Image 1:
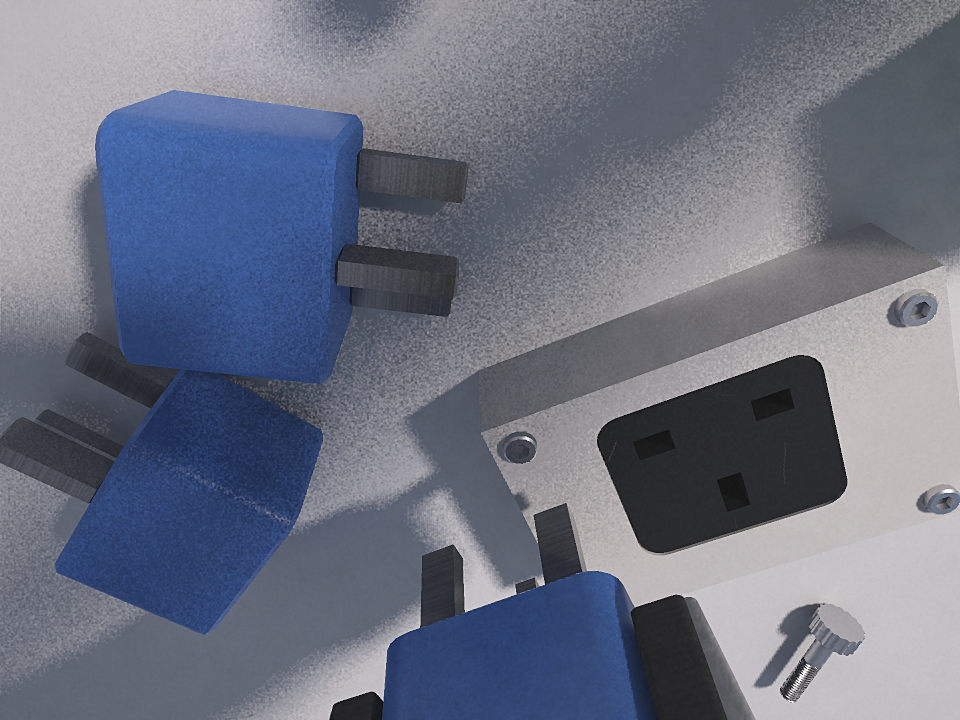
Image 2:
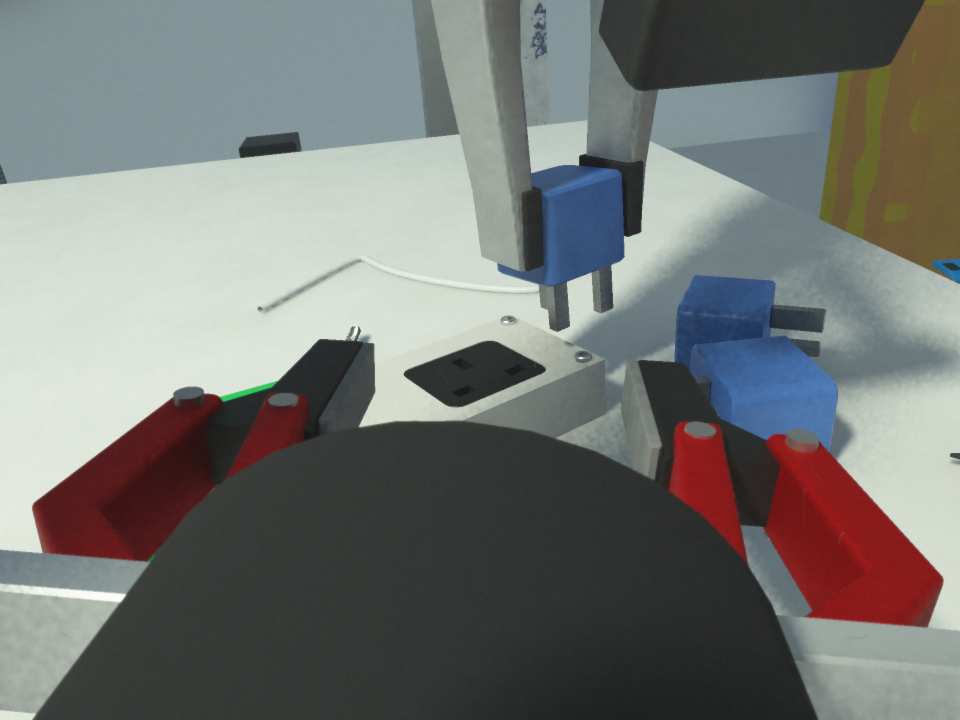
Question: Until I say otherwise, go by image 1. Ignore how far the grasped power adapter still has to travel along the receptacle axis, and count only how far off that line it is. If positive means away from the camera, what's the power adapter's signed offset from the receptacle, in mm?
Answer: +4 mm
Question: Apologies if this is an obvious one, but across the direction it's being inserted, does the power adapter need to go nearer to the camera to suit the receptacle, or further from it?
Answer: nearer
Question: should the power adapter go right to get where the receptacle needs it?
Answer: yes
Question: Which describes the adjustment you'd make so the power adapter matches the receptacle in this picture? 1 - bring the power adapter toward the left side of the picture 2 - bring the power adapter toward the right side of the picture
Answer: 2
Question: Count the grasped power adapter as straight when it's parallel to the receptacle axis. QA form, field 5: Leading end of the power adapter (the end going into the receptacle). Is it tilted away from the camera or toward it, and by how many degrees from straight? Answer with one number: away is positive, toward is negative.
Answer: -3°
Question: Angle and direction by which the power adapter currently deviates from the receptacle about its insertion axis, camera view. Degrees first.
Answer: 2° counterclockwise
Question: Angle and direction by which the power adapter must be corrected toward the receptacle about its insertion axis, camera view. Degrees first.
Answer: 2° clockwise
